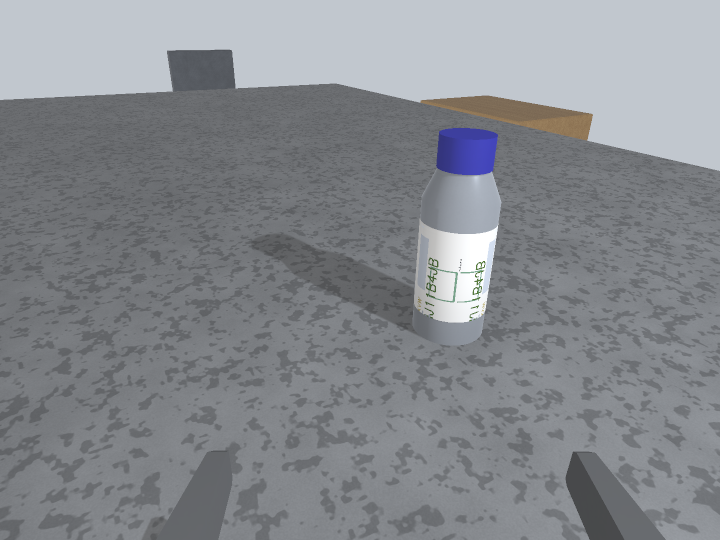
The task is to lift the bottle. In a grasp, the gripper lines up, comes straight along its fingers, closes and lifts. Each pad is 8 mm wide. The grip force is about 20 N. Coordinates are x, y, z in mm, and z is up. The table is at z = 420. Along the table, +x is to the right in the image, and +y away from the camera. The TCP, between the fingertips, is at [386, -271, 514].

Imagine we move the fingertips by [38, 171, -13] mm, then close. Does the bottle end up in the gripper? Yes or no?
No

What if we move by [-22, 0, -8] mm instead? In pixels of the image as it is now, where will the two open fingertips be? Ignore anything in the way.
[107, 498] and [432, 498]

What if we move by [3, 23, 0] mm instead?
[270, 372] and [539, 374]

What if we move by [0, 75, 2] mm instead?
[289, 255] and [474, 256]

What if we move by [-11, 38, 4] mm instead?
[221, 315] and [463, 317]
